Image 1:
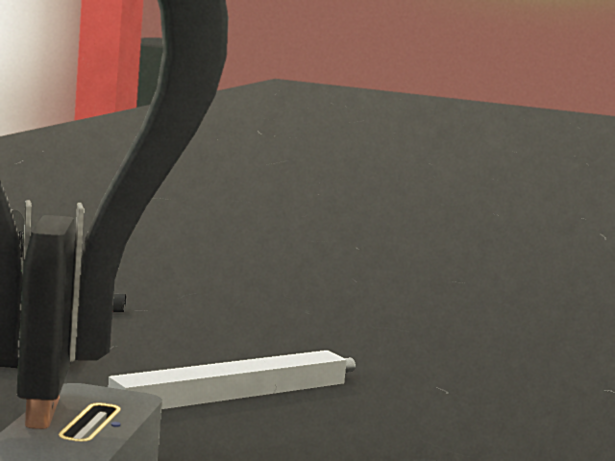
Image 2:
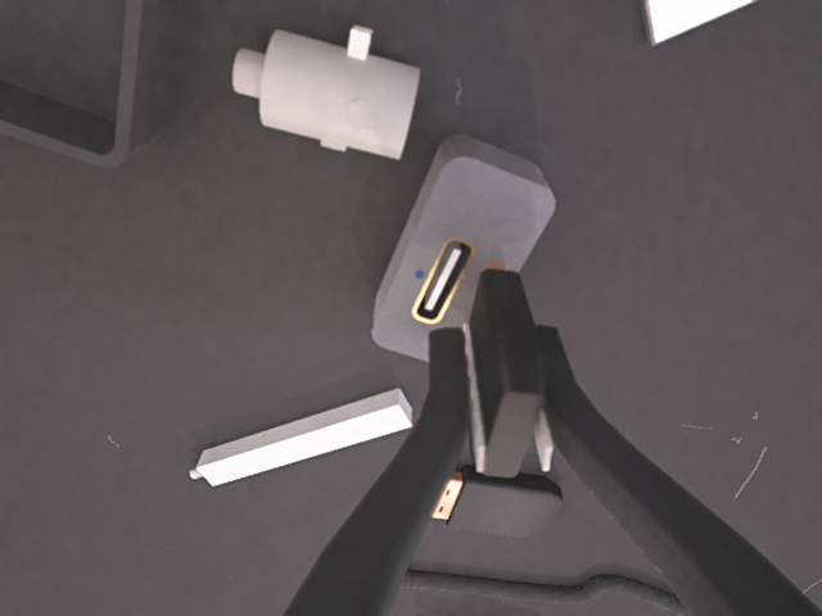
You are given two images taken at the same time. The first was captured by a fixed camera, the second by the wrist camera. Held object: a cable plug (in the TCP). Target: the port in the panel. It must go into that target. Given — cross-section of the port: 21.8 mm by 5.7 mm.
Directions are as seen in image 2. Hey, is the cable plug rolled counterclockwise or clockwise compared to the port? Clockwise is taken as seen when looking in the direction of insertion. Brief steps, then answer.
Across its tip, its midline runs from (474, 300) to (496, 302)
Matched to the port, that would run from (475, 298) to (495, 305)
So it's rolled about 14° counterclockwise
Answer: Counterclockwise

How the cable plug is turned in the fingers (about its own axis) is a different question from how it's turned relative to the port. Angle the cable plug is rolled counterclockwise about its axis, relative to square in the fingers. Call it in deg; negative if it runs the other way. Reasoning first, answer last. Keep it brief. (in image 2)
Across its tip, its midline runs from (474, 300) to (496, 302)
Square in the fingers, that would run from (474, 302) to (496, 301)
So it's rolled about 10° clockwise
Answer: -10

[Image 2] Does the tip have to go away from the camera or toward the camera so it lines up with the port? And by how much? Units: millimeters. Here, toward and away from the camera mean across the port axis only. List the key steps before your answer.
Image 2: tip at (485, 301), port at (442, 282)
Image 1: tip at (42, 411), port at (90, 421)
Let g be the gap along the axis, d the offset away from image 2's camera, and s the offset to the right in image 2
s ≈ 9.2 mm
In image 2 it looks 5.2 mm out along the axis: 0.52 g + 0.85 d - 0.06 s = 5.2
In image 1 it looks 1.7 mm out along the axis: 0.94 g + 0.34 d - 0.08 s = 1.7
Solving: g = 0.2 mm, d = 6.7 mm
Answer: 6.7 mm toward
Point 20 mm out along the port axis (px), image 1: (96, 332)
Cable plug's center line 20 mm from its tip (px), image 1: (47, 323)
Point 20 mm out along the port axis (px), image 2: (446, 335)
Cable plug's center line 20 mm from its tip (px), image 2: (495, 356)
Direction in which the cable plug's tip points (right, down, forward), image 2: [0.02, -0.56, 0.83]
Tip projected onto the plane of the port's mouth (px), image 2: (485, 301)
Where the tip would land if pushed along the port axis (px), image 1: (42, 412)
